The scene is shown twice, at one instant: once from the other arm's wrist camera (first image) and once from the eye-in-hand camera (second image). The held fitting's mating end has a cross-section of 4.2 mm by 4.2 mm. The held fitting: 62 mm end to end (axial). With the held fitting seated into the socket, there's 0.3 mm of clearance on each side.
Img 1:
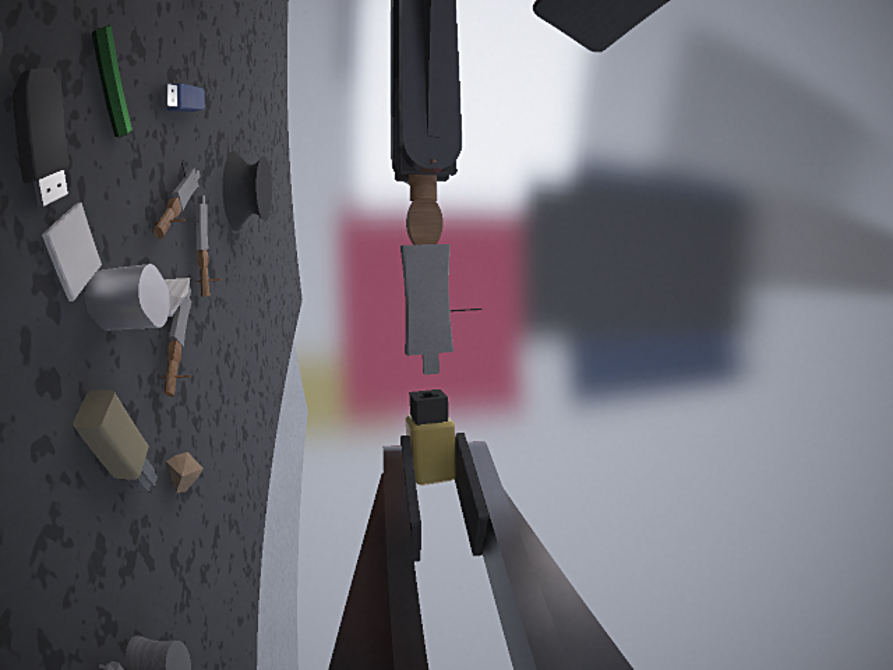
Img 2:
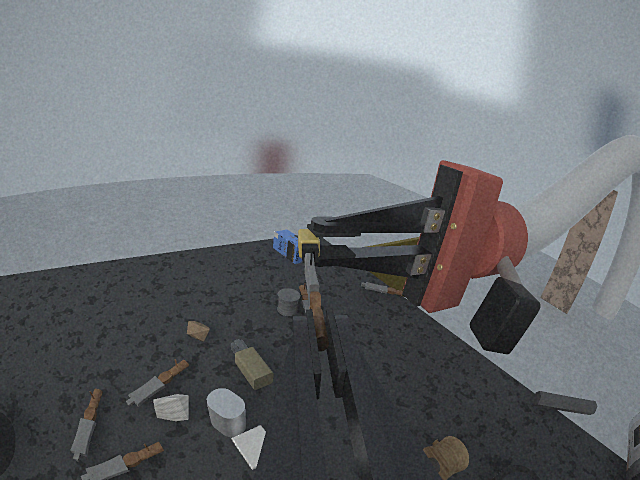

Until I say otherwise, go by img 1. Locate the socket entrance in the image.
(428,394)
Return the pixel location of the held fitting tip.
(430,372)
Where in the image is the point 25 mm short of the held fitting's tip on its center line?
(426,277)
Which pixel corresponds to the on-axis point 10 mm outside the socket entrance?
(426,357)
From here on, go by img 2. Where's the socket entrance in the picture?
(310,255)
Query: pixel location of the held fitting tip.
(308,258)
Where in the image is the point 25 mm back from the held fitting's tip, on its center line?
(312,285)
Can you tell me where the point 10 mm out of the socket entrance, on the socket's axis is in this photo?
(312,265)
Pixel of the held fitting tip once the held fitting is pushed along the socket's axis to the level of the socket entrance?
(307,253)
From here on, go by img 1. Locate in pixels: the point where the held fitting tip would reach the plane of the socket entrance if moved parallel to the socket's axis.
(430,392)
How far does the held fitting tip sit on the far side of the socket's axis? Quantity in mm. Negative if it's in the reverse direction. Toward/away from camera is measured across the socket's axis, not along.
2.0
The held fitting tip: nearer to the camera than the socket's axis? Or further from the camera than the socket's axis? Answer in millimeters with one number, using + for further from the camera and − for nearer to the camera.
2.0
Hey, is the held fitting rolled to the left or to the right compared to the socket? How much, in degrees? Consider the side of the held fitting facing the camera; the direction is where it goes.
Can't tell exactly from this view: somewhere between 6° left and 25° right. A closer look or another angle would help.
